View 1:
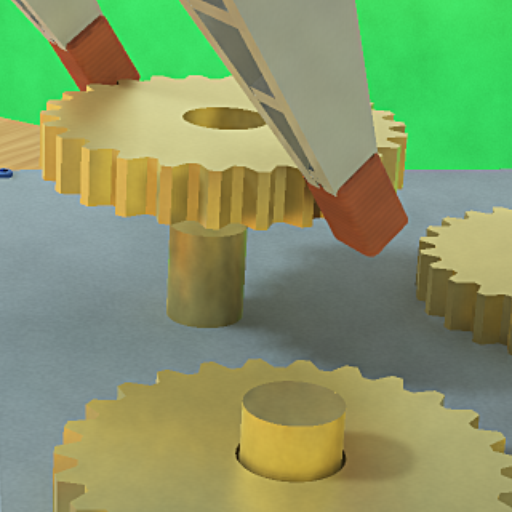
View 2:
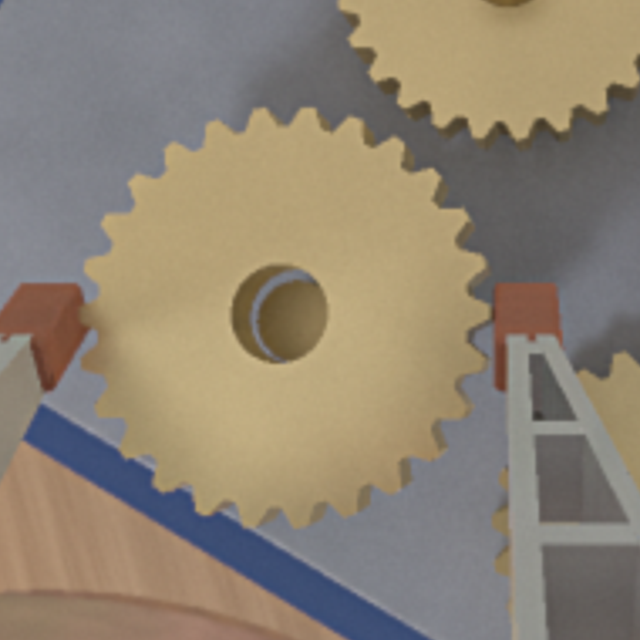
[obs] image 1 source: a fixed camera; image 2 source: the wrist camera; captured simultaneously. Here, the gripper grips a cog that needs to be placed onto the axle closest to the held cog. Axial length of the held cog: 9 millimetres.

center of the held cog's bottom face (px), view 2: (297, 317)
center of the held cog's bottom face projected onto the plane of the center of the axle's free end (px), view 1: (220, 229)
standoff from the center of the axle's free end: 10.6 mm
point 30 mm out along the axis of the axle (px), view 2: (233, 308)
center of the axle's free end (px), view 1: (208, 223)
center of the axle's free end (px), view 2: (296, 320)
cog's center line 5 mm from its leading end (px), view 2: (287, 315)
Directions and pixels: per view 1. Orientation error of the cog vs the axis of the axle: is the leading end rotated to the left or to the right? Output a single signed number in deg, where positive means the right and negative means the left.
0
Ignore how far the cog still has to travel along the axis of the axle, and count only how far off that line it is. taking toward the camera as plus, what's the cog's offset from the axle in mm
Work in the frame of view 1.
+2.4 mm
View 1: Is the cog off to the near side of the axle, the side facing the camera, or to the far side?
near
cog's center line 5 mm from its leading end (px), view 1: (224, 142)
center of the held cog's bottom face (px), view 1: (223, 170)
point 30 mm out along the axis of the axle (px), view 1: (217, 54)
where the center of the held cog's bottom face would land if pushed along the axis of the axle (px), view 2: (315, 320)
